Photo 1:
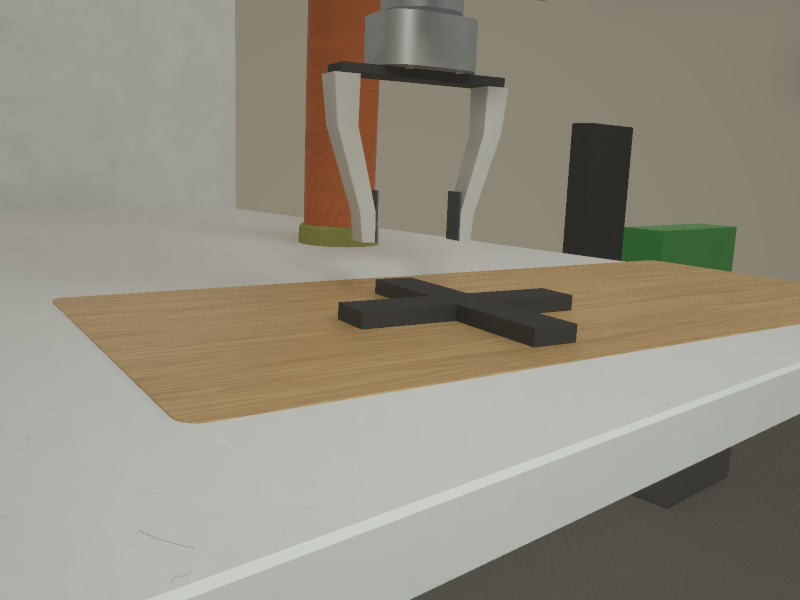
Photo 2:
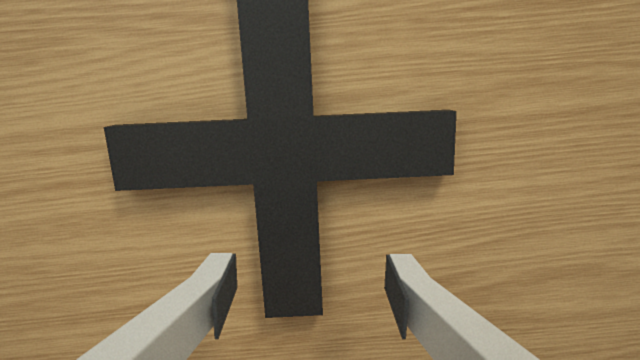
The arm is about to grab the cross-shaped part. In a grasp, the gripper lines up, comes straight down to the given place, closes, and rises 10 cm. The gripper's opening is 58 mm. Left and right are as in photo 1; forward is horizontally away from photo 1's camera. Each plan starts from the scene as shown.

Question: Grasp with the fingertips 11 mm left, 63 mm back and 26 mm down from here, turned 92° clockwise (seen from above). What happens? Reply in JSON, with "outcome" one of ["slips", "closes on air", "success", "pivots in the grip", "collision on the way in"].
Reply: {"outcome": "closes on air"}

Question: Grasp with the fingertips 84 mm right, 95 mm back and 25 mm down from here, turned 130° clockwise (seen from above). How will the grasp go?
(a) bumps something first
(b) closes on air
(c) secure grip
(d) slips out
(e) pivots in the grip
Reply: b

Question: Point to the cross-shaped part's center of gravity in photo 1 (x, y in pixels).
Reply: (462, 306)

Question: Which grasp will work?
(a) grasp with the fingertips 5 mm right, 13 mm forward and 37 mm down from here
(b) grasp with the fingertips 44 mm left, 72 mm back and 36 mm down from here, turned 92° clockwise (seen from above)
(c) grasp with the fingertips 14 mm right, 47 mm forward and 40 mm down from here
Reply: (a)

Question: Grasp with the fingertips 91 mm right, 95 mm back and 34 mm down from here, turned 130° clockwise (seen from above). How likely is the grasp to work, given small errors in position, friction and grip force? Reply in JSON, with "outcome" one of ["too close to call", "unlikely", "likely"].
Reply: {"outcome": "unlikely"}
